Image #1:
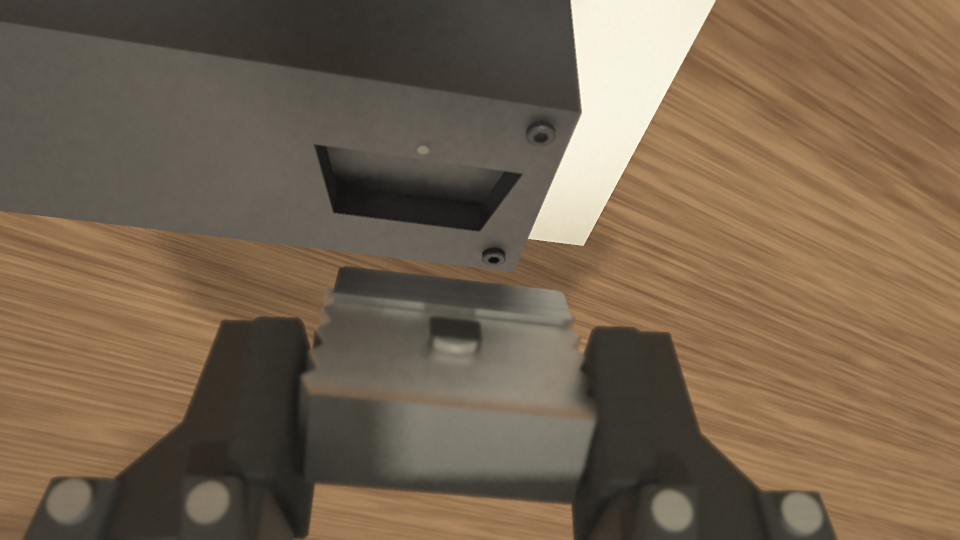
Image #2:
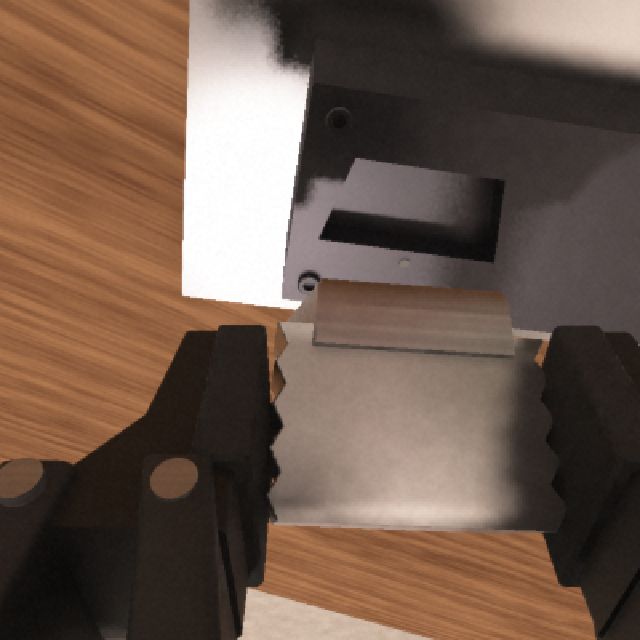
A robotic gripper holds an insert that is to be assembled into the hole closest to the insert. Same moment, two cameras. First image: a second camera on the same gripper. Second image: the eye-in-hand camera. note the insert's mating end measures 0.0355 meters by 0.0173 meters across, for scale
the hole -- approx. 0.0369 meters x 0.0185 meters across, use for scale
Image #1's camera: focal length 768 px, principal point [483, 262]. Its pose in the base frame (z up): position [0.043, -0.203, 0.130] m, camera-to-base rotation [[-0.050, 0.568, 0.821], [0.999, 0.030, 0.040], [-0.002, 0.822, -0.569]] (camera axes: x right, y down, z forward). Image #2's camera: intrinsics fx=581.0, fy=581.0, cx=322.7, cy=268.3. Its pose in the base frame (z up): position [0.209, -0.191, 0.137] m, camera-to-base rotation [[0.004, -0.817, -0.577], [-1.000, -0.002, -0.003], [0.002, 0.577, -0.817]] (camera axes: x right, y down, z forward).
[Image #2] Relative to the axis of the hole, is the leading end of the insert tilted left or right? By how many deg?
9° right
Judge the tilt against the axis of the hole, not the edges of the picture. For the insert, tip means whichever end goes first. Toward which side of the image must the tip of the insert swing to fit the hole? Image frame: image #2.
Left
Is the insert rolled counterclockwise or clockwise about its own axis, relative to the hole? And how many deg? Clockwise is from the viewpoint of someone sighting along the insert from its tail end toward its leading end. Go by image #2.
2° counterclockwise
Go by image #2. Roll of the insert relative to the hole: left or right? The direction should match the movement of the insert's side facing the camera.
Left
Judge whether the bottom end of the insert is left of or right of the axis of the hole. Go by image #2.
Left
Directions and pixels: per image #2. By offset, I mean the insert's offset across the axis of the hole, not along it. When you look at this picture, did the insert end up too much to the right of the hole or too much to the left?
left
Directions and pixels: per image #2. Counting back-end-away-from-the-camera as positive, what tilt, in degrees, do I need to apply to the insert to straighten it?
-28 degrees
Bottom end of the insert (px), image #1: [445, 322]
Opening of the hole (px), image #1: [414, 192]
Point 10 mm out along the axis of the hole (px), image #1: [411, 236]
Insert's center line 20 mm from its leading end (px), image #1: [447, 396]
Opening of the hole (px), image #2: [418, 212]
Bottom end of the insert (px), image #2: [400, 306]
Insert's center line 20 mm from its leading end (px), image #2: [403, 438]
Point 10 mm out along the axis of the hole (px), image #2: [426, 239]
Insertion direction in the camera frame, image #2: [0.00, -0.58, 0.82]
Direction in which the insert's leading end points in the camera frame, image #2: [0.03, -0.90, 0.44]
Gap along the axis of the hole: 28.1 mm
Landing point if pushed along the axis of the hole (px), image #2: [384, 216]
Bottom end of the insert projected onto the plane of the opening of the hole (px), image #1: [450, 190]
